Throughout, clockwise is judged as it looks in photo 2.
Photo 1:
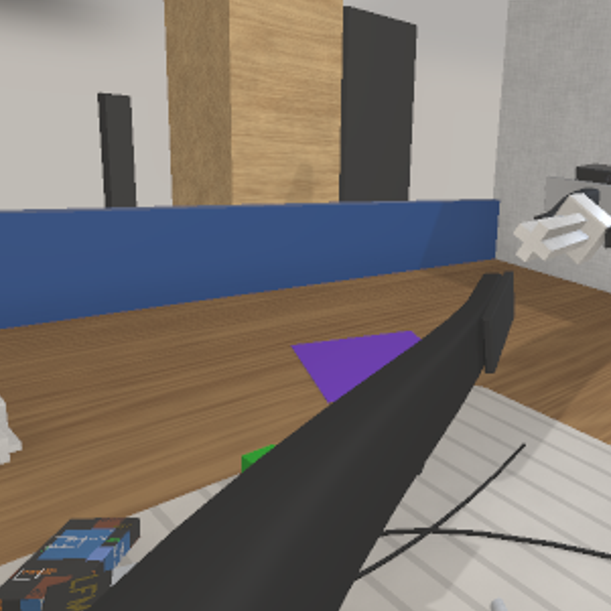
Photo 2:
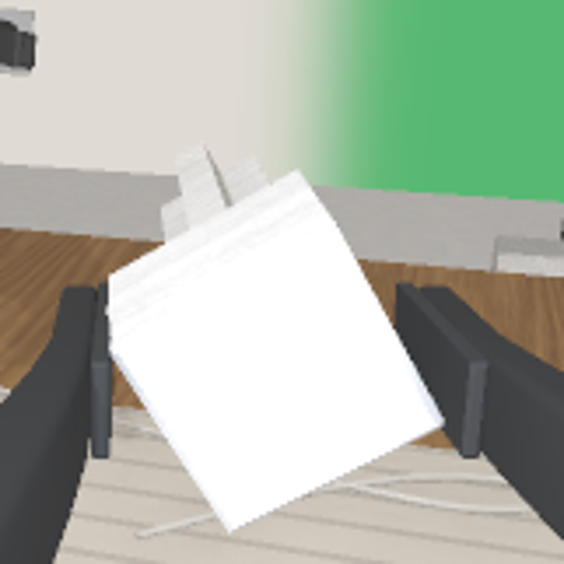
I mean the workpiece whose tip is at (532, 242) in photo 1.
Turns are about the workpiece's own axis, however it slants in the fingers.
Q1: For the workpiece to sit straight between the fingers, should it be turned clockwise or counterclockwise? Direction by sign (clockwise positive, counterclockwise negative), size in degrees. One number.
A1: 31
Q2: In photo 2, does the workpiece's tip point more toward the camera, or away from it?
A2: Away
